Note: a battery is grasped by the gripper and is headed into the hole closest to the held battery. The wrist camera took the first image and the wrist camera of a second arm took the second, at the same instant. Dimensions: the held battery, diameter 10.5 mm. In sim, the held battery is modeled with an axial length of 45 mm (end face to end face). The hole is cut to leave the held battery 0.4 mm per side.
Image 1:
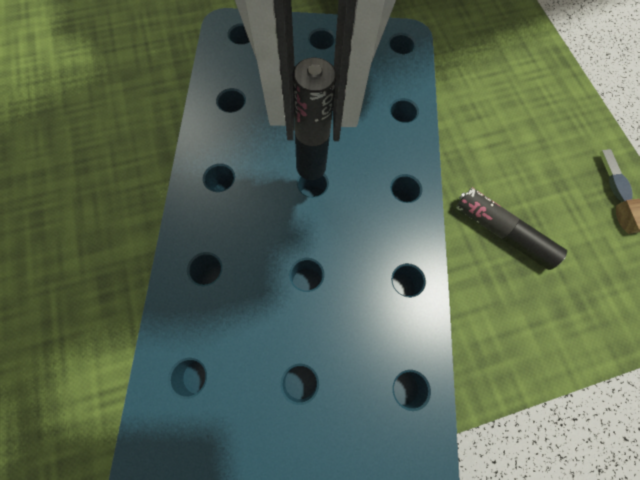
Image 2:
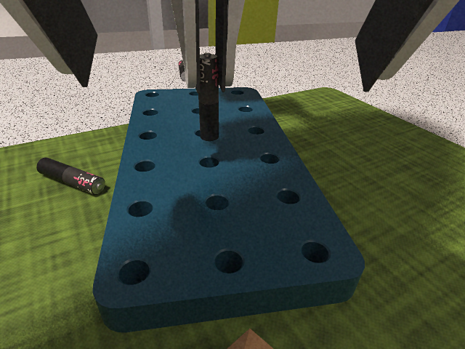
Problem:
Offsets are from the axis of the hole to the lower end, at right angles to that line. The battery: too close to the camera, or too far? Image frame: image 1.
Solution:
Too close

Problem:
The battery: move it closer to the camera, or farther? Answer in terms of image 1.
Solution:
Farther

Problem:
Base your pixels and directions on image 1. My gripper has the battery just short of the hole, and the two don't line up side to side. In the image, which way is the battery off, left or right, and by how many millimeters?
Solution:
Left, 0.6 mm

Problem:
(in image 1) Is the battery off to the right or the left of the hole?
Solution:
It's off to the left.
